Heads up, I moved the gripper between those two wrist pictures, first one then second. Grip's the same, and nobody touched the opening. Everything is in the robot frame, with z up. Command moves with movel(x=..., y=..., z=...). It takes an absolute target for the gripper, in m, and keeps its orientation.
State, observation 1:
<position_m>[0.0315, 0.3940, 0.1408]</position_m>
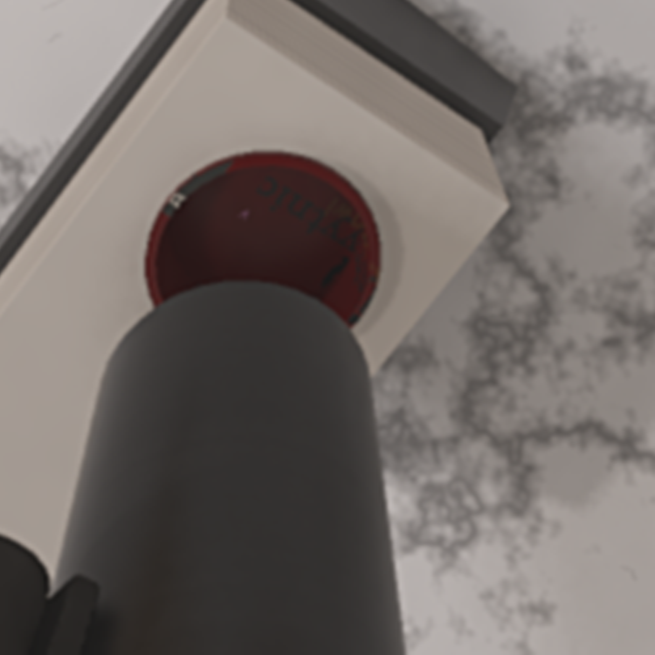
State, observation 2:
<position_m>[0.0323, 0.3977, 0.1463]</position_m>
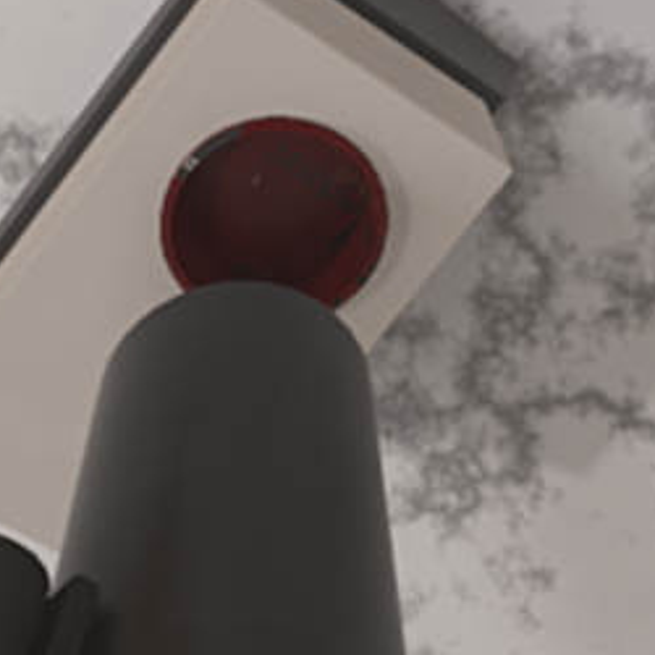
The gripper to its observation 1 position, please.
movel(x=0.0315, y=0.3940, z=0.1408)
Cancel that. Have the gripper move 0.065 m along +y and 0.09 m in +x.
movel(x=0.1223, y=0.4627, z=0.1463)
